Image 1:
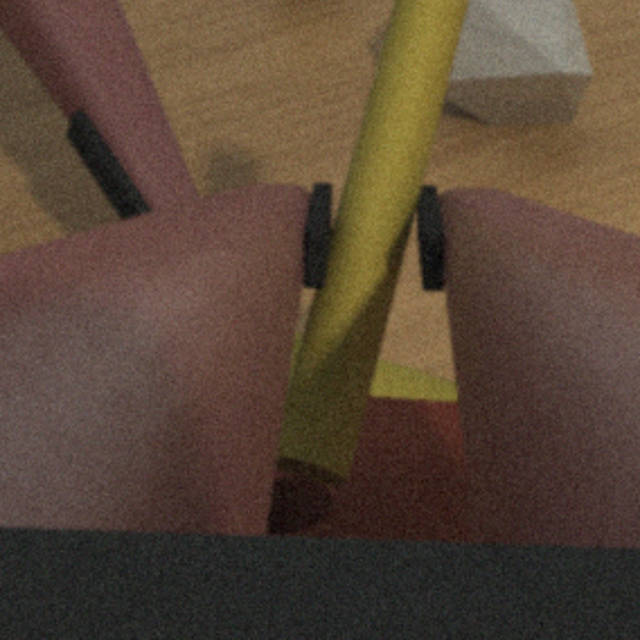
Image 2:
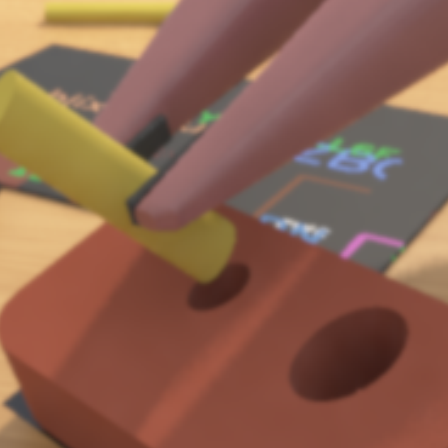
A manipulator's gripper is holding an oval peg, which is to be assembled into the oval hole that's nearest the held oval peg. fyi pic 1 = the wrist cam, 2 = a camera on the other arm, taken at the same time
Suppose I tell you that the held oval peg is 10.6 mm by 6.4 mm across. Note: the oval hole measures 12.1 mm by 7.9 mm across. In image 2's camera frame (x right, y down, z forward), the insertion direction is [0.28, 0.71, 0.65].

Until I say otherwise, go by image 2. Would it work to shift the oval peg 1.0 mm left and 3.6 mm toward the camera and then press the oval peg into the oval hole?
Not yet. Swing the oval peg's rear end 30° right and 8° away from the camera, pivoting on its tip. Twist it 7° clockwise, as seen from its rear end. Then make that move, and push it straight in.

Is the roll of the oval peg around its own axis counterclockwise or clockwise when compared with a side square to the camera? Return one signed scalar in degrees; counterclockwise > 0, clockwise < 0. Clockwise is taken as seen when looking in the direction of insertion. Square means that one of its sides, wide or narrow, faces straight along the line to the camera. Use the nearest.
16
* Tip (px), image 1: (307, 471)
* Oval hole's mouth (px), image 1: (283, 504)
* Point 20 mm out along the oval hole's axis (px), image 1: (287, 257)
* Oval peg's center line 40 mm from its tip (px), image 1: (427, 16)
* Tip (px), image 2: (215, 252)
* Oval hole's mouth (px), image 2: (218, 286)
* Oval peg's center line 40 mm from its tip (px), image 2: (31, 129)
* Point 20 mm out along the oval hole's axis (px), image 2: (191, 188)
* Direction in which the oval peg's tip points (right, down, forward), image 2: [0.70, 0.40, 0.59]
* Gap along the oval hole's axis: 3.9 mm
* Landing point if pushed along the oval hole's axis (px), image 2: (220, 270)
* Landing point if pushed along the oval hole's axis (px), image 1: (306, 520)

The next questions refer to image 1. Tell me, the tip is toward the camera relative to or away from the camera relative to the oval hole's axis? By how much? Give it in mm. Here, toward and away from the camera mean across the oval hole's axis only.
Toward, 3.2 mm

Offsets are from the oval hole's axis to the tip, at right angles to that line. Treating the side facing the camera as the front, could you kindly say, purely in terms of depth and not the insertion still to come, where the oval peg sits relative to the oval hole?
In front of it
